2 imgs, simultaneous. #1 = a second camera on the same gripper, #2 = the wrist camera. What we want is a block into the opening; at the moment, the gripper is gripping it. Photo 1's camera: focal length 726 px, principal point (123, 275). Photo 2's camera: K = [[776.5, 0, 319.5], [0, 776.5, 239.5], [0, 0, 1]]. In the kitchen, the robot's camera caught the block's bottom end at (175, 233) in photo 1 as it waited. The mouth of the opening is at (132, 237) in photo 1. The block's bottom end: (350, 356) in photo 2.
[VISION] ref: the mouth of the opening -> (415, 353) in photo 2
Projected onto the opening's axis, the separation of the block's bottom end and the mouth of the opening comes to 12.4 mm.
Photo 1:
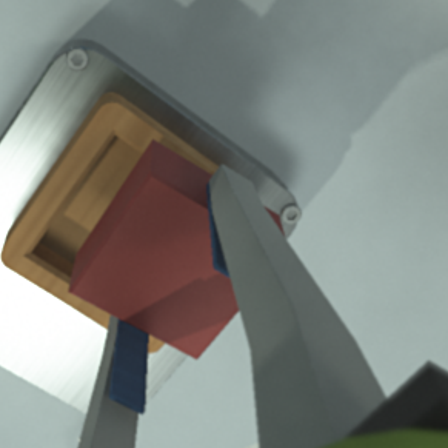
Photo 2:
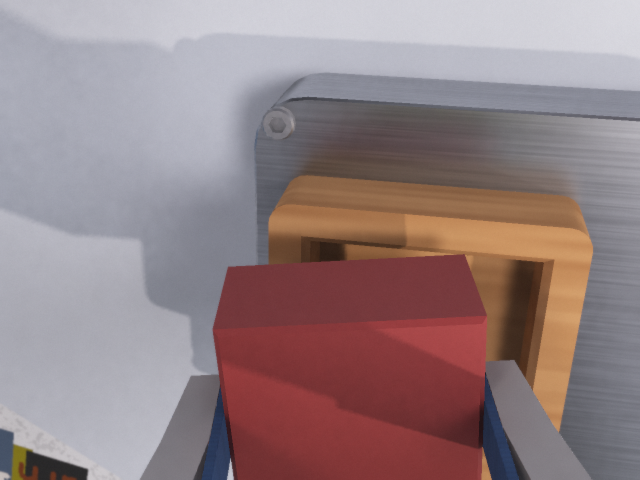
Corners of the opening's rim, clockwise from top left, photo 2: (308, 244), (544, 266), (514, 454), (306, 427)
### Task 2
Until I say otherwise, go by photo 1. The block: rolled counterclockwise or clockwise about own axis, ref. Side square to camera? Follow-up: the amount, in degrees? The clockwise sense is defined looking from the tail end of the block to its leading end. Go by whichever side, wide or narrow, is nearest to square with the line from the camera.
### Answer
Clockwise, 33°
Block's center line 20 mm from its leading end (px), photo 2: (354, 426)
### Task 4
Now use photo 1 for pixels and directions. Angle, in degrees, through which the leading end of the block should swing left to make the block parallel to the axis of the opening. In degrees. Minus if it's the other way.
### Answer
7
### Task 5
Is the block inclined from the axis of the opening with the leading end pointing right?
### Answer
Yes
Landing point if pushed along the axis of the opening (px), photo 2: (359, 322)
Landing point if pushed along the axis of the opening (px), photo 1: (171, 218)
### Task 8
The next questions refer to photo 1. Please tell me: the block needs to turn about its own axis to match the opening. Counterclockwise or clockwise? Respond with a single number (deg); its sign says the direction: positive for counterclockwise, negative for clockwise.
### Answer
-5
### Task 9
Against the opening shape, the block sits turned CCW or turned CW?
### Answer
CCW
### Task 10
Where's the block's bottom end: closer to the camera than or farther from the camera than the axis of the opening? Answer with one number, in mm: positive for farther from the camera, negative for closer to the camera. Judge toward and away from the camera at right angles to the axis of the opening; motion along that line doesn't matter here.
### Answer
-3
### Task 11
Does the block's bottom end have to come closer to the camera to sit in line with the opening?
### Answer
No
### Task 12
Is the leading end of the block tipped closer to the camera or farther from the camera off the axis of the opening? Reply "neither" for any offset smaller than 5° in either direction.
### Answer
Closer
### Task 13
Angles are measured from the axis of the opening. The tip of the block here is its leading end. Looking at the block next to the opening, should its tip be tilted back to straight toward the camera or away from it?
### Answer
Its tip should be tilted back away from the camera.
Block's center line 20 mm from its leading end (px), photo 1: (175, 270)
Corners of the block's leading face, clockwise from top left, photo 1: (153, 141), (274, 214), (194, 312), (81, 250)
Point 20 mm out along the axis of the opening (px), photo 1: (135, 263)
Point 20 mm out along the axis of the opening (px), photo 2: (408, 415)
